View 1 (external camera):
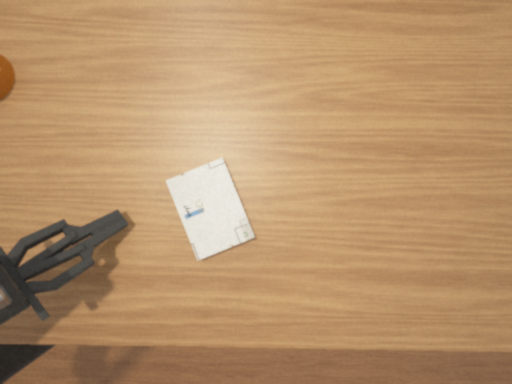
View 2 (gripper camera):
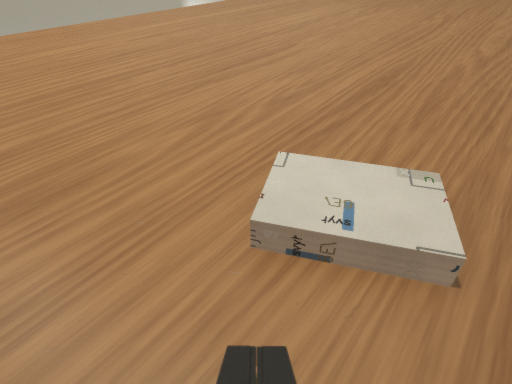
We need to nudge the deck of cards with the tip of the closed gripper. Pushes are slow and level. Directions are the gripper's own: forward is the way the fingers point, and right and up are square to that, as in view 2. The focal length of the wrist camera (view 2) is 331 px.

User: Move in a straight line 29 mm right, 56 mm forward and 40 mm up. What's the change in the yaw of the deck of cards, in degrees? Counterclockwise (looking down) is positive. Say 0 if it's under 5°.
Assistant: -6

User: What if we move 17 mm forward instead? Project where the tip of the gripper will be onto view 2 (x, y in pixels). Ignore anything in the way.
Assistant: (256, 340)

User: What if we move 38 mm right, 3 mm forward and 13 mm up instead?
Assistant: (373, 323)
